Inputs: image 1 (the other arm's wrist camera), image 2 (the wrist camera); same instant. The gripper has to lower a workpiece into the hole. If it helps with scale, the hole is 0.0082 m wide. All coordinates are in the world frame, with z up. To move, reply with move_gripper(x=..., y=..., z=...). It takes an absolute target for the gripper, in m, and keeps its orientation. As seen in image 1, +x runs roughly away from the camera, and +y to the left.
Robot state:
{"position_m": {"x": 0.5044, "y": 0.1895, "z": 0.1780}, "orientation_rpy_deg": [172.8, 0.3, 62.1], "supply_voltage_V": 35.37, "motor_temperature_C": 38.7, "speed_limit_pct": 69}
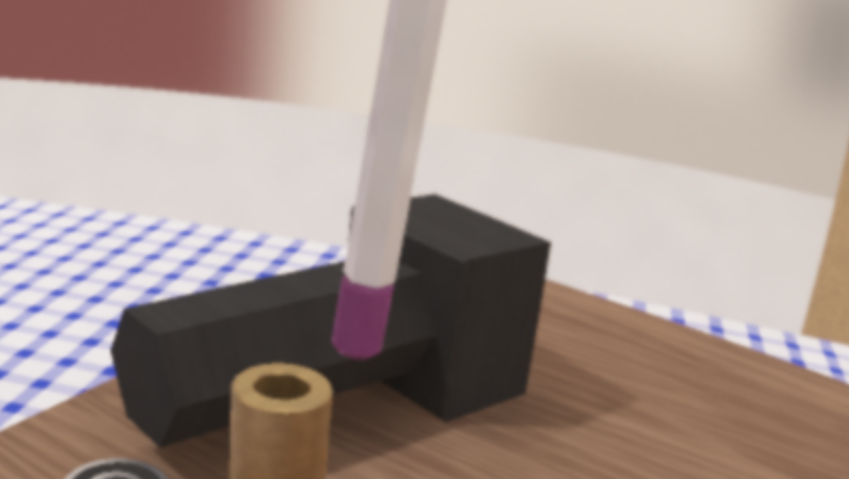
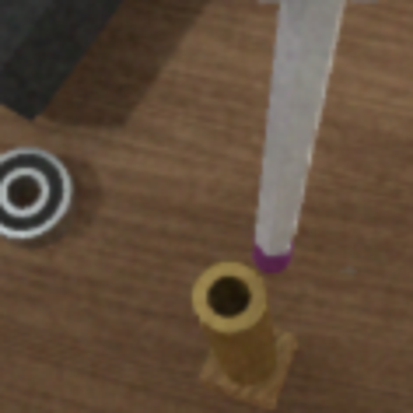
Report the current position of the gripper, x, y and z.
{"x": 0.5044, "y": 0.1895, "z": 0.1780}
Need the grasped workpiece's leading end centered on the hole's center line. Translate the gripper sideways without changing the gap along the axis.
move_gripper(x=0.5025, y=0.1999, z=0.1780)
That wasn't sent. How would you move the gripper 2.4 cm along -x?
move_gripper(x=0.4804, y=0.1895, z=0.1780)
